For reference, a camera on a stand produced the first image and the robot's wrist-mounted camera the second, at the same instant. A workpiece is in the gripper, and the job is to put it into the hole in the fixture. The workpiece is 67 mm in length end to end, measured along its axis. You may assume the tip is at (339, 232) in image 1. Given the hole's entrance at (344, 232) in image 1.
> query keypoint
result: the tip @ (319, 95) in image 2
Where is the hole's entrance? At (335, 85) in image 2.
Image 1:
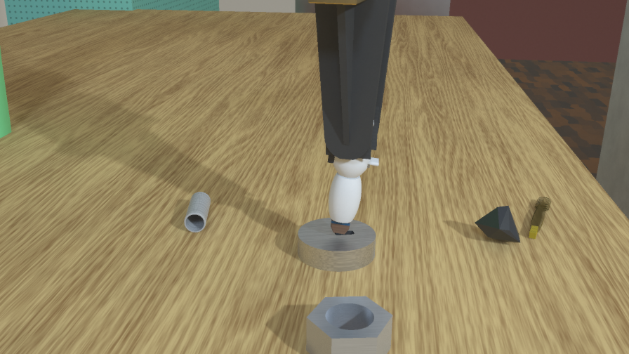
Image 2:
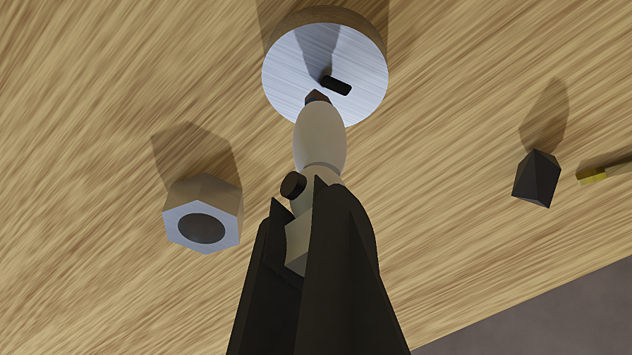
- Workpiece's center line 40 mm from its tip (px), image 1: (349, 166)

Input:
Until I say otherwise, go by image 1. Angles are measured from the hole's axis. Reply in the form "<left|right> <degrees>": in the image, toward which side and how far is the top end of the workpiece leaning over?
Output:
right 7

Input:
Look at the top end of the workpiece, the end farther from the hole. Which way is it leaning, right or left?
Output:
Right
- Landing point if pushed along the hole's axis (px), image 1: (338, 236)

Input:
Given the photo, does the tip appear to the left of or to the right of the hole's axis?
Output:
Left

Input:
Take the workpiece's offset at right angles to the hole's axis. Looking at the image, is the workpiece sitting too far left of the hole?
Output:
Yes
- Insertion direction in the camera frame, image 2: [0.04, -0.69, 0.72]

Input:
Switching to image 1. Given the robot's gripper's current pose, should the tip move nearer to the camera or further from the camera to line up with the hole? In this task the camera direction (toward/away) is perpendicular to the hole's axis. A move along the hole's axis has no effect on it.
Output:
Further

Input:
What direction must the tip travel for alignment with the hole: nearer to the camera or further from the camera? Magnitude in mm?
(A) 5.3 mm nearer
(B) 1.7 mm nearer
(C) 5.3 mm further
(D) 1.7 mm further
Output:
C

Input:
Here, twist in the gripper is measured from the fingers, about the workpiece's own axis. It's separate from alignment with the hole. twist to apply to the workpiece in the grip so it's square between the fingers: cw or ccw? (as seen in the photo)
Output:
cw

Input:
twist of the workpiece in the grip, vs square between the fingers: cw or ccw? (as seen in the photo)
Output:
ccw
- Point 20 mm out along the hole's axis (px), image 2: (334, 121)
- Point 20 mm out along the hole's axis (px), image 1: (345, 199)
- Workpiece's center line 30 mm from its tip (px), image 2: (319, 161)
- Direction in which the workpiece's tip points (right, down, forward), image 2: [0.00, -0.78, 0.62]
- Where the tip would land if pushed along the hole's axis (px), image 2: (319, 90)

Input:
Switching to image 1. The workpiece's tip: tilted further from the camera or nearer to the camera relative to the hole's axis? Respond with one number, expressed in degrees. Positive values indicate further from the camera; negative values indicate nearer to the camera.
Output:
+4

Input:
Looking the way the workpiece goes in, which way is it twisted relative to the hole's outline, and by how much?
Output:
Clockwise, 15°

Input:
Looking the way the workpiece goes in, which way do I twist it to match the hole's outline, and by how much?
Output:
Counterclockwise, 15°
